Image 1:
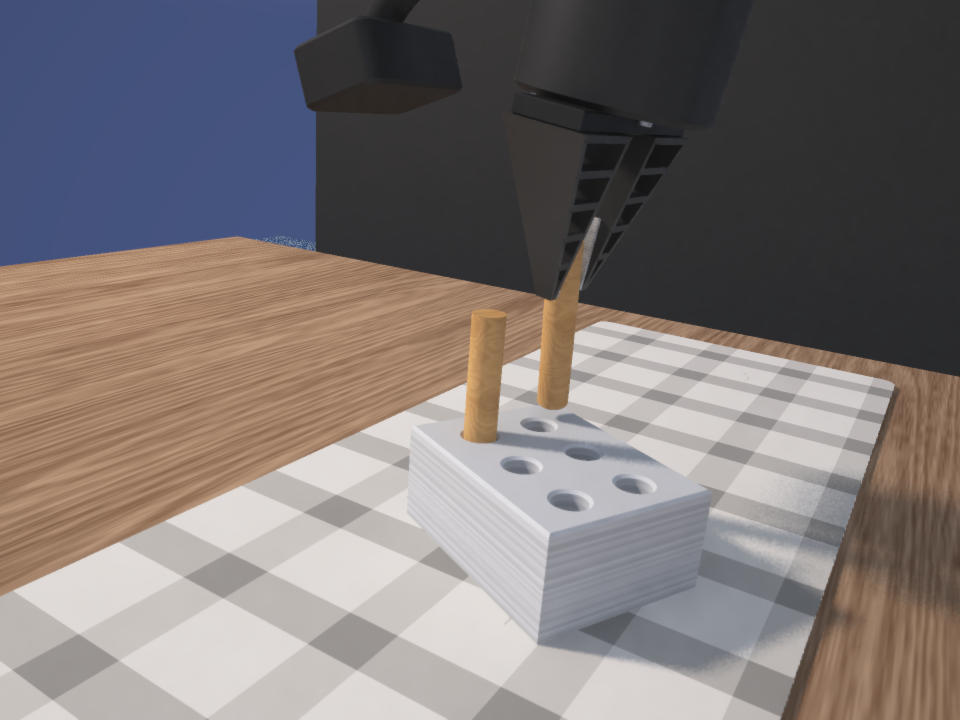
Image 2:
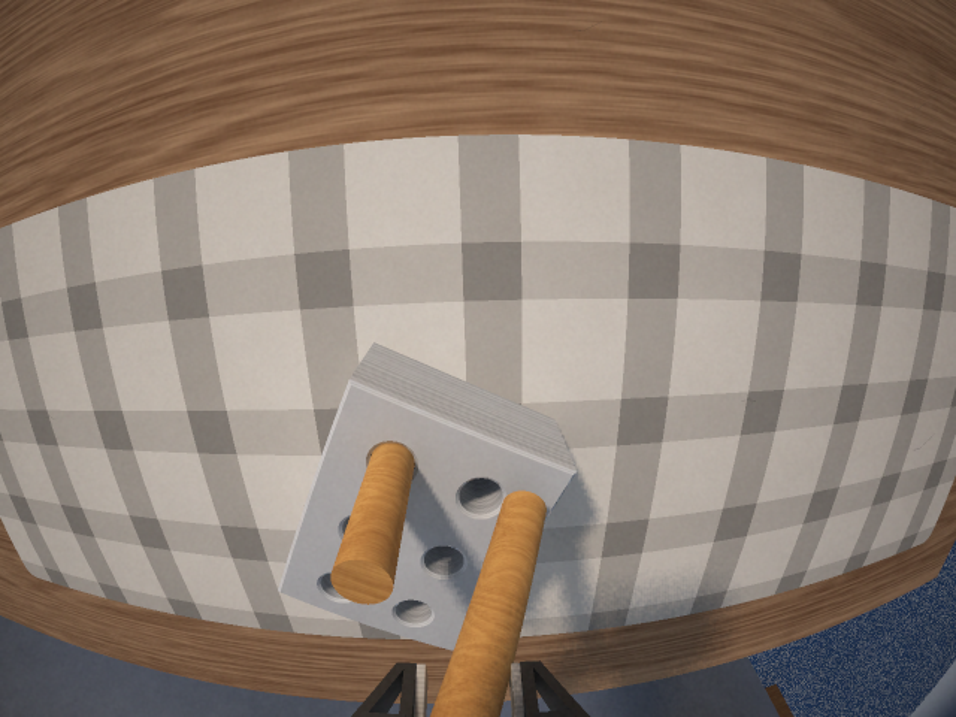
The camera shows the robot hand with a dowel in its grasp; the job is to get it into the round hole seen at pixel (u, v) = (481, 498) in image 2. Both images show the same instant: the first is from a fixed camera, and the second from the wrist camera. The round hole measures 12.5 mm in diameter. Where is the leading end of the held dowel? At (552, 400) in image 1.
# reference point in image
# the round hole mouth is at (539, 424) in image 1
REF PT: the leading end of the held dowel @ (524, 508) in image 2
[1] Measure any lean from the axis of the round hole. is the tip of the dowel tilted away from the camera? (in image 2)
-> no

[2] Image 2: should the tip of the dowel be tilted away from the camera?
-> yes

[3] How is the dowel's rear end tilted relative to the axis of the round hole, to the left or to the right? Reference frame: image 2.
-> Left

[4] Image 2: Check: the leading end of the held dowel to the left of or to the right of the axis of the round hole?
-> Right

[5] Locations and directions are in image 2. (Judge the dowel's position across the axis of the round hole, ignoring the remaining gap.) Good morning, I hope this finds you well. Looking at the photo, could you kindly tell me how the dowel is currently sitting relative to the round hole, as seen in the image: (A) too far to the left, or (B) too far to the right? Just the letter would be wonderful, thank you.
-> B
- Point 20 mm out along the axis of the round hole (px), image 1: (544, 375)
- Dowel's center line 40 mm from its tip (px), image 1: (559, 314)
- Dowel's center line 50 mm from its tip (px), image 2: (480, 666)
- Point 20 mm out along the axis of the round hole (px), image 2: (484, 543)
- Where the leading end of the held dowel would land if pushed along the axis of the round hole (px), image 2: (521, 495)
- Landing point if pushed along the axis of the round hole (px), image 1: (550, 415)
